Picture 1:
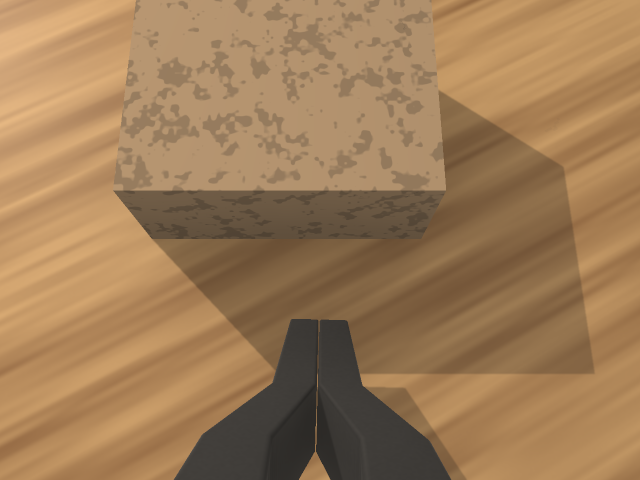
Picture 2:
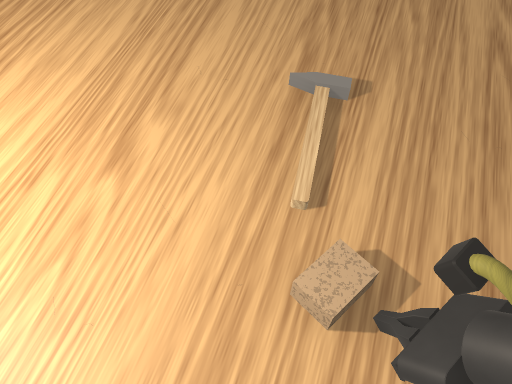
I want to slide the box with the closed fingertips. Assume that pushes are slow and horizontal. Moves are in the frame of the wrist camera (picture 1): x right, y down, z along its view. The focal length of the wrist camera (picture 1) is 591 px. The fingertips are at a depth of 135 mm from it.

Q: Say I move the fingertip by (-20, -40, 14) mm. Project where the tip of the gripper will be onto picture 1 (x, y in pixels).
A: (237, 182)

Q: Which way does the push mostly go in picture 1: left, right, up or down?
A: up

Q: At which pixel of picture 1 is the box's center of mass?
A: (285, 122)

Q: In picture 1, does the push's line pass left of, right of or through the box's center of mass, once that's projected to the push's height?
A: Left of it

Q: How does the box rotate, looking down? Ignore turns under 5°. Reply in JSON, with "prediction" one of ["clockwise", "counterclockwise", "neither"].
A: {"prediction": "clockwise"}
